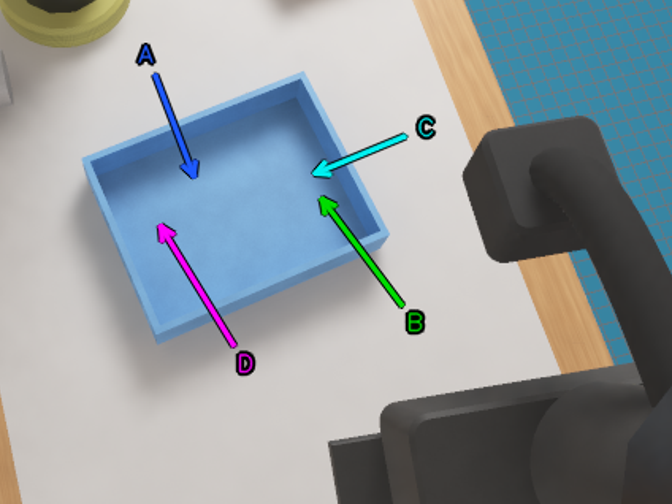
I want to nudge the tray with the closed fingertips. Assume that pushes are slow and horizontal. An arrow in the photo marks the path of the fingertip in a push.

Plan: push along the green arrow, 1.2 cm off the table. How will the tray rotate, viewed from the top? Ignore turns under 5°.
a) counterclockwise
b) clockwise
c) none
a

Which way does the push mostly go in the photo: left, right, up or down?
up
